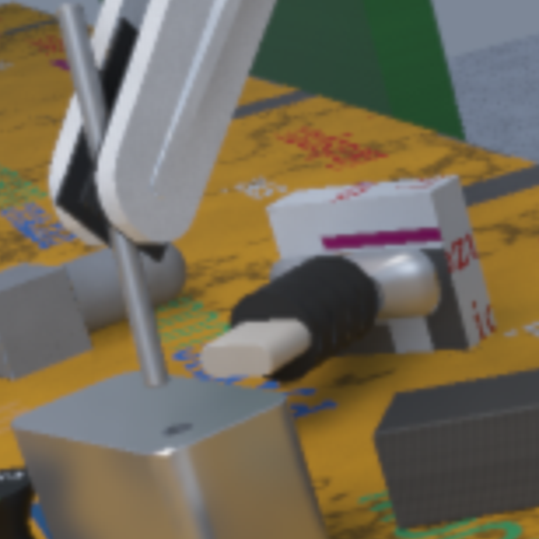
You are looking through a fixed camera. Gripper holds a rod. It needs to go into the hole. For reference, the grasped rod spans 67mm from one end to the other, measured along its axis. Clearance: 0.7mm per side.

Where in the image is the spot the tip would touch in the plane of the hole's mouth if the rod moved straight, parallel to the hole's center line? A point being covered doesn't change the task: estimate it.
(172, 431)
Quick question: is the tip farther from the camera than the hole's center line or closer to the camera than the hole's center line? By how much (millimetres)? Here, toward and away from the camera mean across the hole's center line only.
Can't tell exactly from this view: probably between 4.0 mm closer and 6.0 mm farther. I'd look again from closer, or from another side.
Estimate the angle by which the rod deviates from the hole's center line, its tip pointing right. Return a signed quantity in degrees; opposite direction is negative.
-5
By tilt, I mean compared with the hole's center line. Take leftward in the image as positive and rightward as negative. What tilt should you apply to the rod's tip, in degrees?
-5°
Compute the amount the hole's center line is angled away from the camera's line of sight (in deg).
74°
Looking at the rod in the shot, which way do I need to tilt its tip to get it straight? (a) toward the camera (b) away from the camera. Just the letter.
b
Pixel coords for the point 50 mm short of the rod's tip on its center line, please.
(91, 103)
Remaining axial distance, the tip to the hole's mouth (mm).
8.8 mm
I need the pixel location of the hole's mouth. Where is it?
(177, 429)
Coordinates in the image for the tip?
(158, 386)
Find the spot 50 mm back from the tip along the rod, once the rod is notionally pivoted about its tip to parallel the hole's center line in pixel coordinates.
(67, 110)
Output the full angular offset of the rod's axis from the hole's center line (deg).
9°
